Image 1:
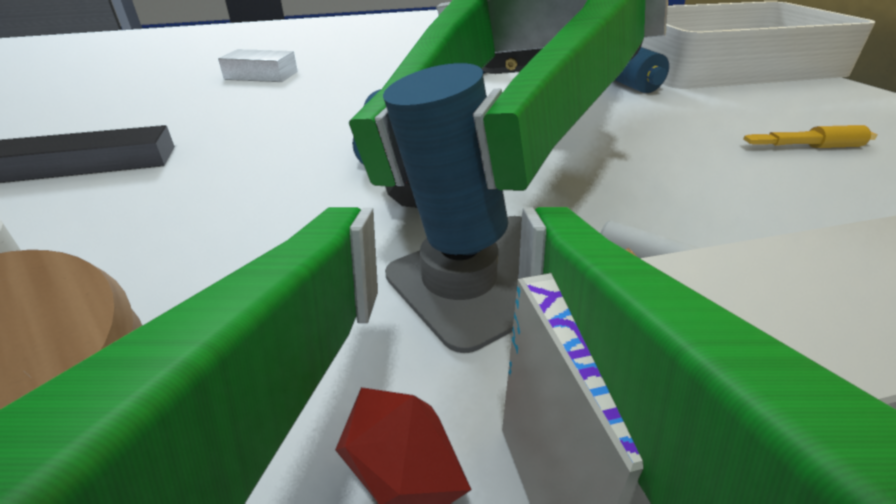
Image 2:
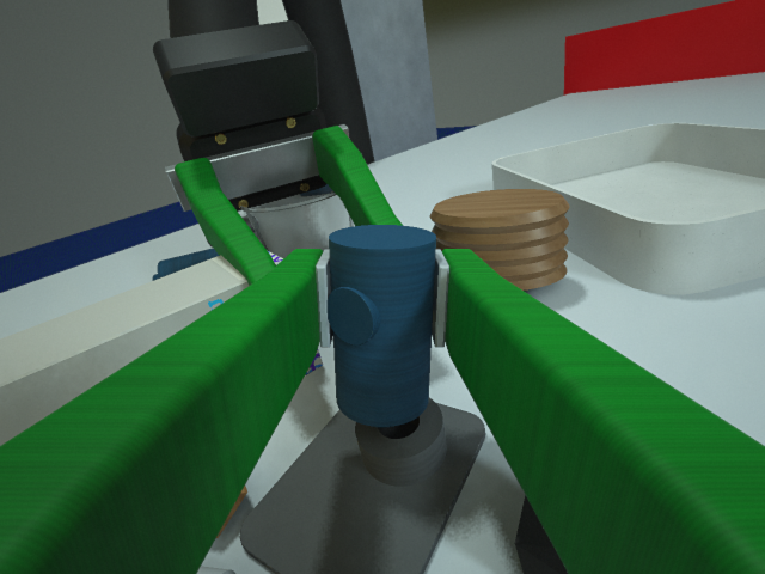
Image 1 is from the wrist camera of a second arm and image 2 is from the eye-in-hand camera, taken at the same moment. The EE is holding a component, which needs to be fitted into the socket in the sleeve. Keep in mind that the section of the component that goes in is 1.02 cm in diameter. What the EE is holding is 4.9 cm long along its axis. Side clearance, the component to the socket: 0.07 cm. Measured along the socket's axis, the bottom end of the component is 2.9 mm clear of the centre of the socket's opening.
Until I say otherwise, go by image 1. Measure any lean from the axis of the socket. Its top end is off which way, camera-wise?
Toward the camera.
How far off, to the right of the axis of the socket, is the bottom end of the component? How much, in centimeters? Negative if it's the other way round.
0.4
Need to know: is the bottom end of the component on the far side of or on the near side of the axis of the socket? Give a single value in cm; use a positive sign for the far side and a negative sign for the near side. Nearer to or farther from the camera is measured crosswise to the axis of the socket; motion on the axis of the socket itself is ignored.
-0.1
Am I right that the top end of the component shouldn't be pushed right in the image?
No
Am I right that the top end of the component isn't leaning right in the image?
Yes
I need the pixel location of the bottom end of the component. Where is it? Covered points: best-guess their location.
(471, 244)
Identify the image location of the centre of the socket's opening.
(459, 249)
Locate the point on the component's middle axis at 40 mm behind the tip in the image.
(440, 119)
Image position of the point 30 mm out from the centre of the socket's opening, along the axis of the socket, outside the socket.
(460, 158)
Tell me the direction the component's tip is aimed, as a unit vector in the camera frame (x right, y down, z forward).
[0.22, 0.77, 0.61]
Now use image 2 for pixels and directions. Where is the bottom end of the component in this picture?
(382, 415)
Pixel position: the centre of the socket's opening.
(398, 421)
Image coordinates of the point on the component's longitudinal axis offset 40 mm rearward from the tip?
(382, 274)
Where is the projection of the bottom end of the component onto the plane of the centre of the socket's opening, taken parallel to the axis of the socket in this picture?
(384, 423)
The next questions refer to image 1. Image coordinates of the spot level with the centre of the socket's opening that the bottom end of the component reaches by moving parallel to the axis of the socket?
(470, 252)
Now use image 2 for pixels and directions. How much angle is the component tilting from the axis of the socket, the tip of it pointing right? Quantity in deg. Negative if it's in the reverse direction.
-11
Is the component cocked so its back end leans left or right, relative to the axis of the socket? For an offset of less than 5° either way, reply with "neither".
right
